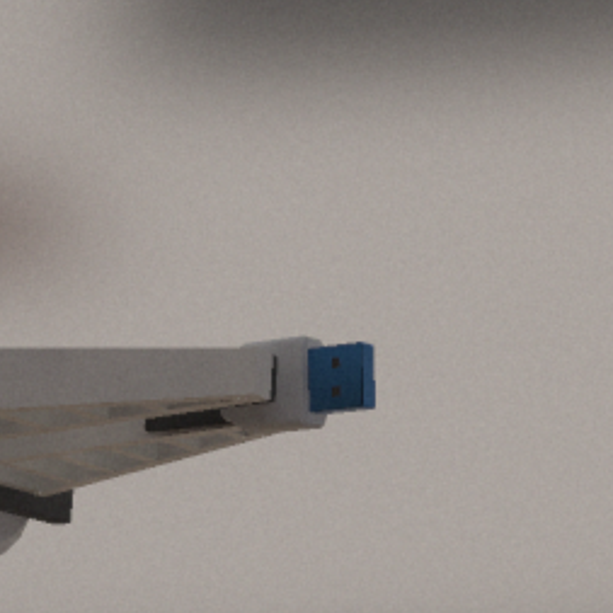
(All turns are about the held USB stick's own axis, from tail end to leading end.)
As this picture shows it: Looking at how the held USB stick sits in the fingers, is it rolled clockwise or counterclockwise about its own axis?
Counterclockwise

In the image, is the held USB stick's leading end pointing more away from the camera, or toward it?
Toward
